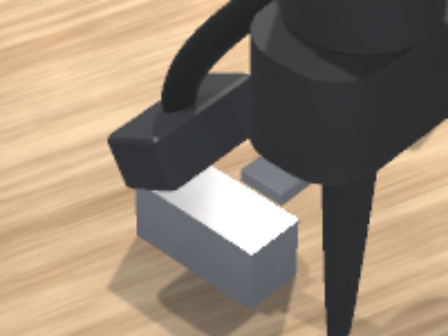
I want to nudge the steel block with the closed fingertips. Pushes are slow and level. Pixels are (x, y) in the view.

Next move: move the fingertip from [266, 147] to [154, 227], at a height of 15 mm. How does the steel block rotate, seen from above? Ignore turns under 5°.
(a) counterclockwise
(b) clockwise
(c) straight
a
